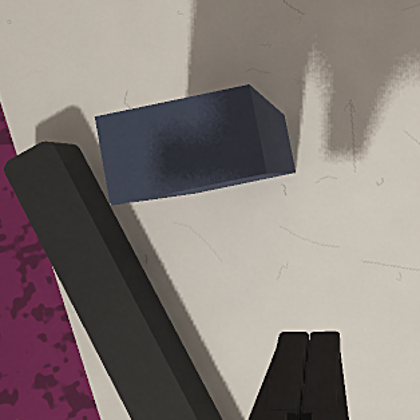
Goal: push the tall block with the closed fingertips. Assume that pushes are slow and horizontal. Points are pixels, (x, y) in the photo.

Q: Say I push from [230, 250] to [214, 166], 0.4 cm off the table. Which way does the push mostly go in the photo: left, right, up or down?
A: up

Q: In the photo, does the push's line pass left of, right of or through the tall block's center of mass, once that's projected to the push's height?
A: Left of it

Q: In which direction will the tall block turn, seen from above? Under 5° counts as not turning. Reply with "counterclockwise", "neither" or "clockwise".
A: clockwise
